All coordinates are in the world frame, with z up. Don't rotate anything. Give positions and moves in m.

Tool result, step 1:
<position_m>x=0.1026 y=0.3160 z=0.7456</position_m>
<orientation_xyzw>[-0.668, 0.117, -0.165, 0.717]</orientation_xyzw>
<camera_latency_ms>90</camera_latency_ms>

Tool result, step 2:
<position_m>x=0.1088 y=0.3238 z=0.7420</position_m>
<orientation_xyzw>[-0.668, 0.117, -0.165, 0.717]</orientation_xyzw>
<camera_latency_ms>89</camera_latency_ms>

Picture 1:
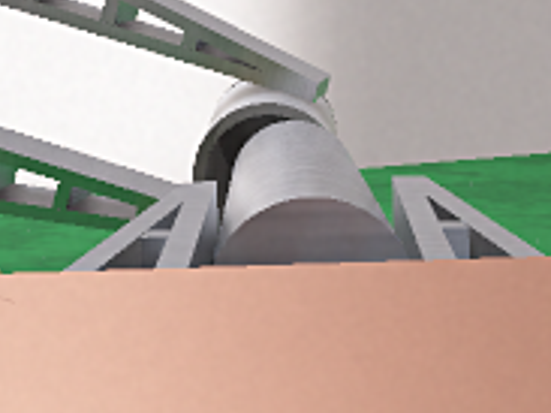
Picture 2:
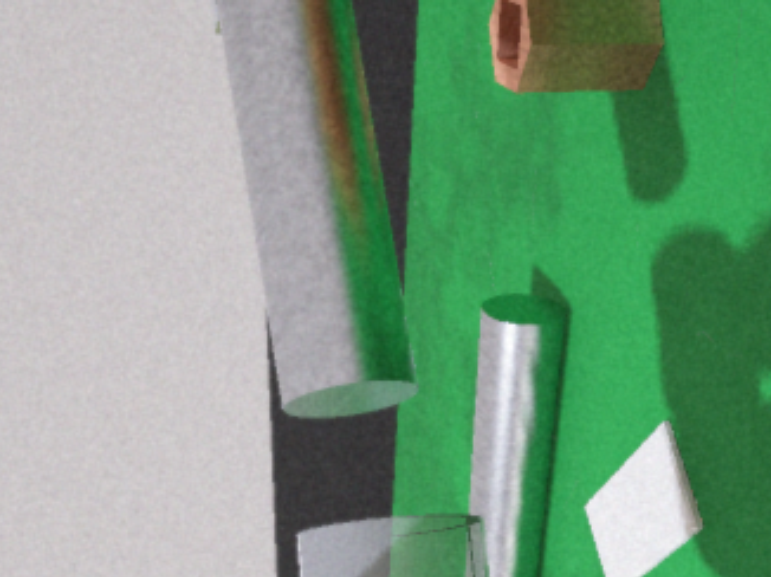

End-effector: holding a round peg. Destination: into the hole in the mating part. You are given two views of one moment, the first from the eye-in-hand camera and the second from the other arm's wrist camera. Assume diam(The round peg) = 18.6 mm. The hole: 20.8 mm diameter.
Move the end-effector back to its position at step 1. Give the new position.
x=0.1026 y=0.3160 z=0.7456
